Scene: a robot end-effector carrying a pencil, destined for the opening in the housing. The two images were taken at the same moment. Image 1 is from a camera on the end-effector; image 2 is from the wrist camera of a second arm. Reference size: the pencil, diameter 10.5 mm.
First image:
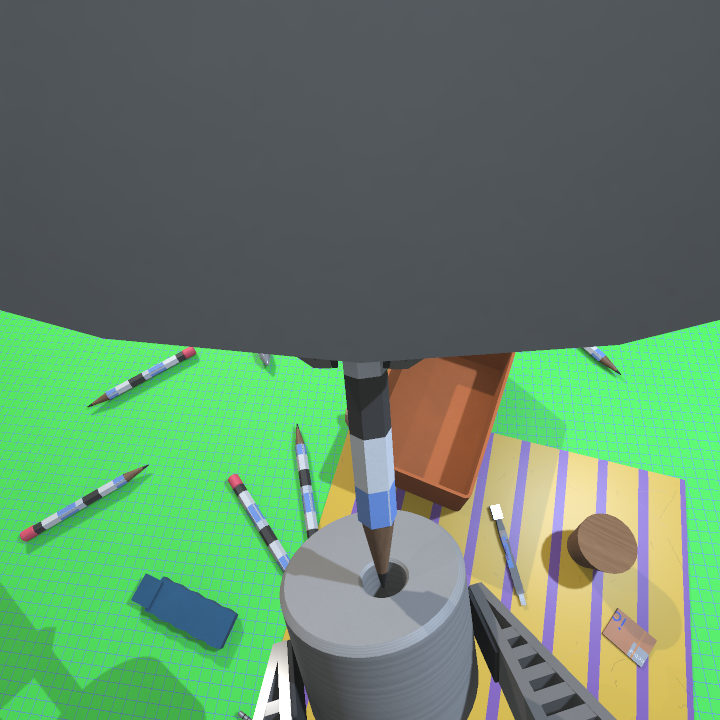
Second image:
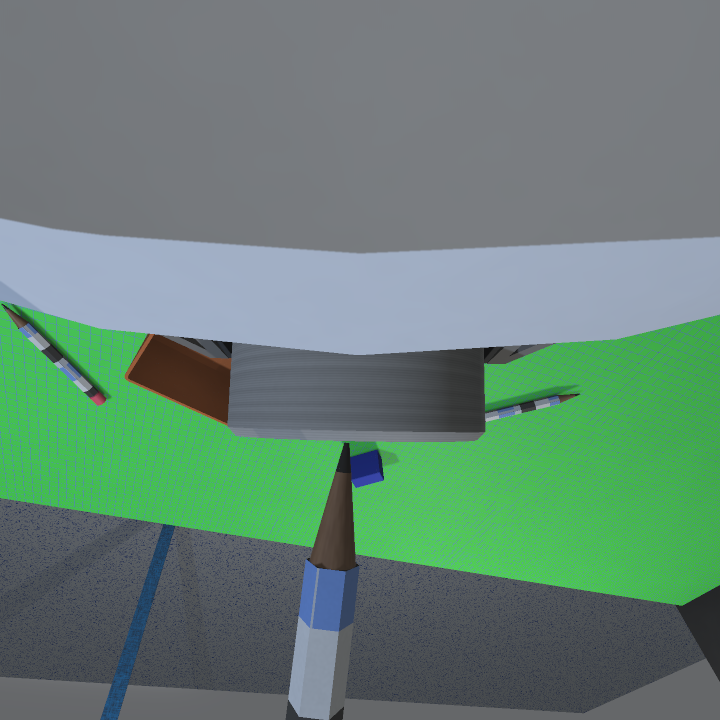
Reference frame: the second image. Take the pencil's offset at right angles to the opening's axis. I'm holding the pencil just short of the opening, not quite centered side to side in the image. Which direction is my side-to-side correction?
Leftward.
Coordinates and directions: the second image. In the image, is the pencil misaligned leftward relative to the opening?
No
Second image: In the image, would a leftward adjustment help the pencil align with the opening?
Yes
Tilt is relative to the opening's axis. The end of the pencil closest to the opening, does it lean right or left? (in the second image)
It leans right.
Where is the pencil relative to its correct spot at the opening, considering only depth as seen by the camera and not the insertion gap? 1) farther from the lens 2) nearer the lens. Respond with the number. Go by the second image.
2
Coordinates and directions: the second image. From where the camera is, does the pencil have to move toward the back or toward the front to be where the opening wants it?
back
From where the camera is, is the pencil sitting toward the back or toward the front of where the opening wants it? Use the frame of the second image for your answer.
front
